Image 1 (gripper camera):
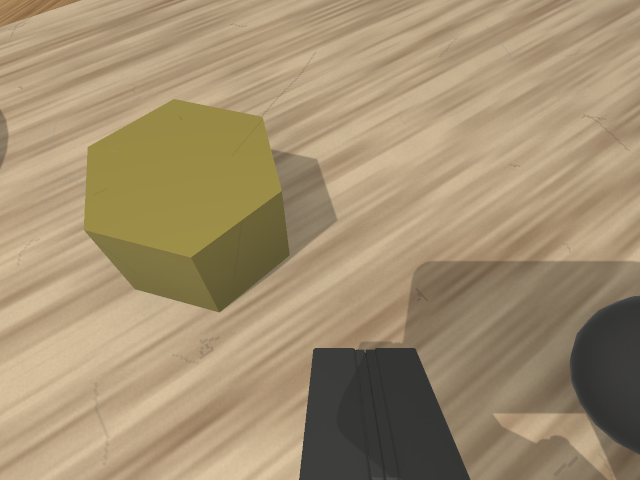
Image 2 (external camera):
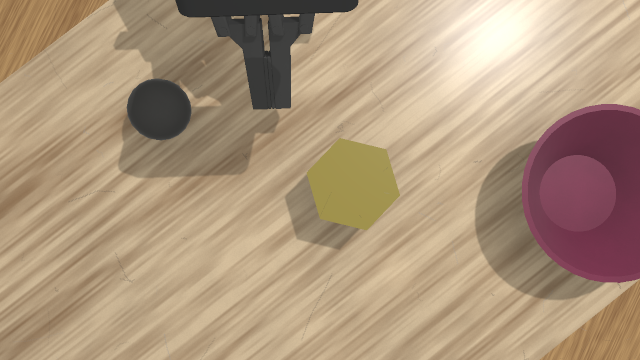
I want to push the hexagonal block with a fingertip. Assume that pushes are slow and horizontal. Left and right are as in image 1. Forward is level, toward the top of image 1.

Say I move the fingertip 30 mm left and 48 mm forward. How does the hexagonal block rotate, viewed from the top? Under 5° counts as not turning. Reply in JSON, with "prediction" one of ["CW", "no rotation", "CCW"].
{"prediction": "CCW"}

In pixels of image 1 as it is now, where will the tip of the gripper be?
(249, 200)

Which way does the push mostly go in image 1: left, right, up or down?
up

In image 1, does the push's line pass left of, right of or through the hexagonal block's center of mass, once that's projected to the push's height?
Right of it
